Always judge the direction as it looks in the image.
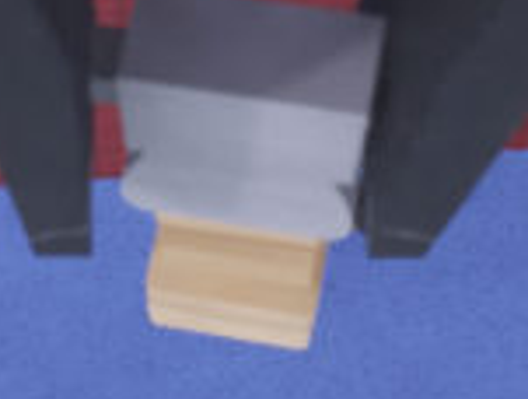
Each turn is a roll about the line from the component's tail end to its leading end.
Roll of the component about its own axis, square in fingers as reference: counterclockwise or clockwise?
Clockwise

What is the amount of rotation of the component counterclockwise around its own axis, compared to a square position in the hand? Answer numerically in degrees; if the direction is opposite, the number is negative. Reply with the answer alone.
-11
